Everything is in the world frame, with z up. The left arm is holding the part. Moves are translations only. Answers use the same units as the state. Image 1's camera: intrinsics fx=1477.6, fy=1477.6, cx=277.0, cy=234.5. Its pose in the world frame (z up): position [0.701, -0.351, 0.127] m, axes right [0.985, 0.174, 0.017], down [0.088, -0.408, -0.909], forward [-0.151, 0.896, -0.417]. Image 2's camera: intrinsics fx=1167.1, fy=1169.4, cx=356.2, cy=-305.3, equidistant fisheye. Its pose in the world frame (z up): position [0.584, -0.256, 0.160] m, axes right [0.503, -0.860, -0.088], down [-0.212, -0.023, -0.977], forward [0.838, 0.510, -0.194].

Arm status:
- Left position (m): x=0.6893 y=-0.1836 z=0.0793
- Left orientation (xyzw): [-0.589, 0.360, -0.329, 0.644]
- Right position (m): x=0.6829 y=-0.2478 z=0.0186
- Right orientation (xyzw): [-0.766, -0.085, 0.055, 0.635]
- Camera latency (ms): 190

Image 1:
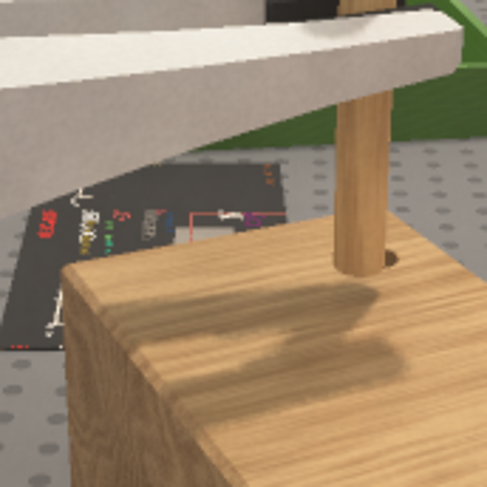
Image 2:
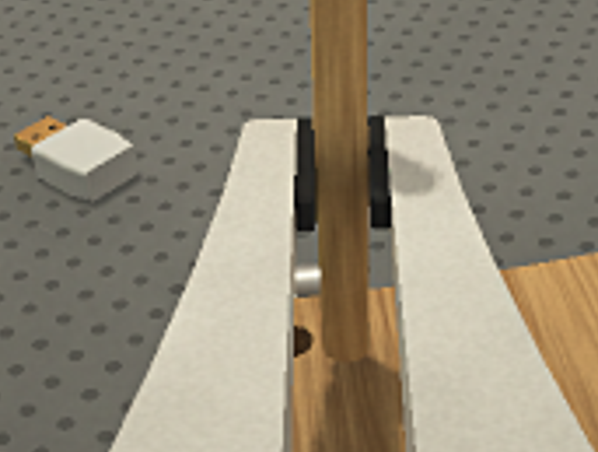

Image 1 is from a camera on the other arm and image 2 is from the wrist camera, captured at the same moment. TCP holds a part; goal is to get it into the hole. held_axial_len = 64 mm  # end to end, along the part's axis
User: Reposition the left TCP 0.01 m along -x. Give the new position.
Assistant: x=0.6793 y=-0.1836 z=0.0793
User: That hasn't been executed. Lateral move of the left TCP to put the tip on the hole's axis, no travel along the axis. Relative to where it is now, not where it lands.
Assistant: x=0.0007 y=0.0103 z=0.0000
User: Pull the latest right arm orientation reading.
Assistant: [-0.766, -0.085, 0.055, 0.635]
